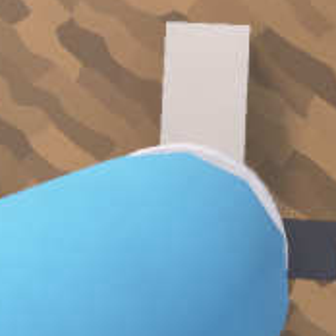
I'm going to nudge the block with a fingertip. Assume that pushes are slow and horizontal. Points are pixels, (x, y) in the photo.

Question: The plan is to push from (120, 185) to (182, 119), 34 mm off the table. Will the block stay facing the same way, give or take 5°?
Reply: No.
